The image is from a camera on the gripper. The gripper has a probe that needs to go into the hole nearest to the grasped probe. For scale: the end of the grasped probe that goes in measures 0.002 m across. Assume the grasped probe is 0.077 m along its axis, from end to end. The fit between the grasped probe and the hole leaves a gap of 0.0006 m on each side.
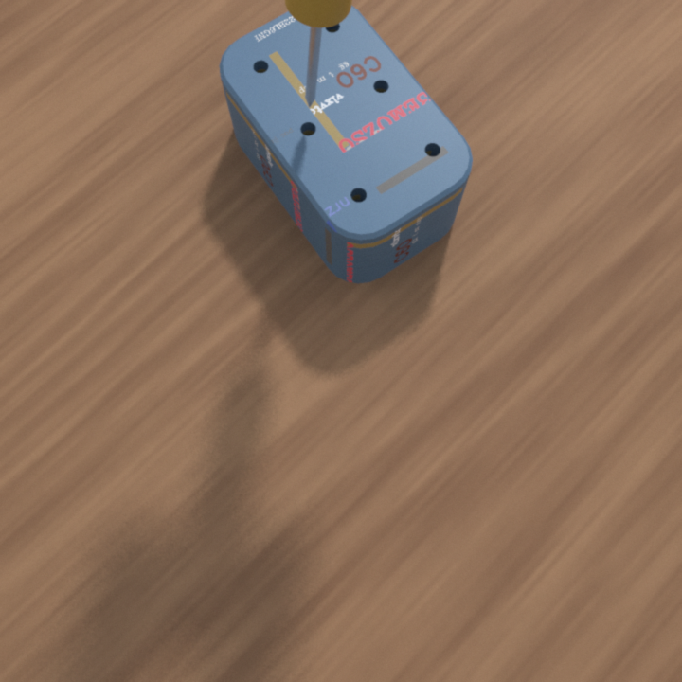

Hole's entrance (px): (308, 128)
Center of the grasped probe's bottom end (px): (309, 106)
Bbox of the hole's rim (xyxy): [300, 122, 316, 135]
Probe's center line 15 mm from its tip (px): (313, 54)
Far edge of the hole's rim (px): (307, 122)
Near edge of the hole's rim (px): (308, 135)
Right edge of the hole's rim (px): (316, 128)
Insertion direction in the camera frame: [0.00, 0.29, 0.96]
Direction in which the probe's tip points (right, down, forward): [-0.09, 0.30, 0.95]
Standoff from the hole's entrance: 4.1 mm
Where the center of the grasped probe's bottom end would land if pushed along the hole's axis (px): (310, 118)
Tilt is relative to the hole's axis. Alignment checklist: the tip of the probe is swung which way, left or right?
left
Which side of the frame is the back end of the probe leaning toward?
Right
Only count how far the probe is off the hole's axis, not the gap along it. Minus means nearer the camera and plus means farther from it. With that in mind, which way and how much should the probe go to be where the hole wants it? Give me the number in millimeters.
-2.3 mm
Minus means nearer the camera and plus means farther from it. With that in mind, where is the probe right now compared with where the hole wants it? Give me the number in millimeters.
+2.3 mm
